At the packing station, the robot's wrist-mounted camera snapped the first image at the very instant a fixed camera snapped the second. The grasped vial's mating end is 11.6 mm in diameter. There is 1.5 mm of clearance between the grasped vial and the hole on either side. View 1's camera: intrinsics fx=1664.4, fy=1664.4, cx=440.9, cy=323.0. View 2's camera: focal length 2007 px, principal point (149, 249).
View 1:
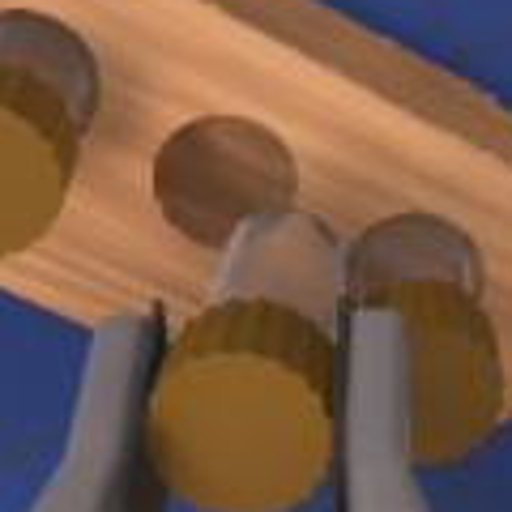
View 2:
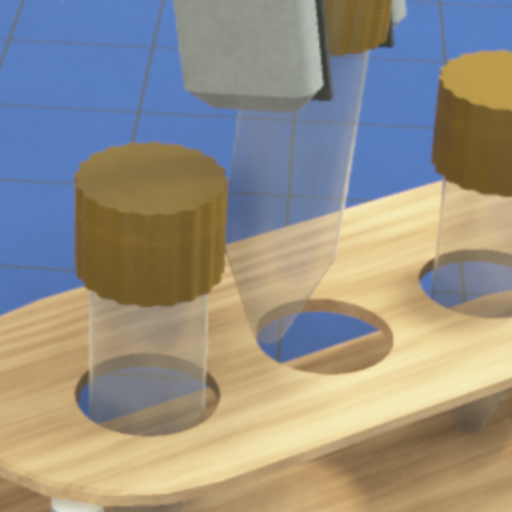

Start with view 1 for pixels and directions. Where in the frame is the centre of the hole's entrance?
(225, 183)
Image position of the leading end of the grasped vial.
(297, 224)
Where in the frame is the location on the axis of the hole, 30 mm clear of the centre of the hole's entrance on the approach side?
(206, 321)
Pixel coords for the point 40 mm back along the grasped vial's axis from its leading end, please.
(245, 412)
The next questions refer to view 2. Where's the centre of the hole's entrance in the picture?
(324, 335)
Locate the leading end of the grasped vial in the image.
(266, 336)
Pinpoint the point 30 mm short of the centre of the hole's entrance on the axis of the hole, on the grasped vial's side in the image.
(342, 78)
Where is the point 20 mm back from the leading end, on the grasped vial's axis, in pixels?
(291, 160)
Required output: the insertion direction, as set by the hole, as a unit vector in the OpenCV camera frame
[-0.01, 0.86, 0.51]
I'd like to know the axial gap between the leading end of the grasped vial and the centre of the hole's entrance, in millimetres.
2.8 mm
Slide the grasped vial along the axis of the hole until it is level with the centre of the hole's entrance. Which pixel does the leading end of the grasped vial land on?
(265, 358)
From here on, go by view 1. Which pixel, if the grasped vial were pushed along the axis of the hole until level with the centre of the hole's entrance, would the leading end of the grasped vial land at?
(297, 213)
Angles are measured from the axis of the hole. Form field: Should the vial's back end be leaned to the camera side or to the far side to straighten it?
The back end should be leaned 2.1° to the far side.
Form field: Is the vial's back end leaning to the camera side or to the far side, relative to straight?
The back end leans 2.1° to the camera side.
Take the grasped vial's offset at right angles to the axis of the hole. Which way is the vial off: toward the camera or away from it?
Away from the camera, 2.5 mm.
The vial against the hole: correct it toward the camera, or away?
toward the camera
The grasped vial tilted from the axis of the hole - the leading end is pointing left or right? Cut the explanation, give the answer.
Right
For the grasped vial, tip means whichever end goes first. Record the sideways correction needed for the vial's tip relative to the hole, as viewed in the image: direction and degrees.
Left, 5.1°
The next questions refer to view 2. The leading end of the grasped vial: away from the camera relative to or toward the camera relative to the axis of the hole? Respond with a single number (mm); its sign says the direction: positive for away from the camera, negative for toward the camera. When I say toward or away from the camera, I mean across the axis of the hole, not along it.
-5.1
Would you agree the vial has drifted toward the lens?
Yes
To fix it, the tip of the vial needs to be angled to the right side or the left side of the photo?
It needs to be angled to the right side.
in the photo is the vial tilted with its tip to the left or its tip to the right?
left
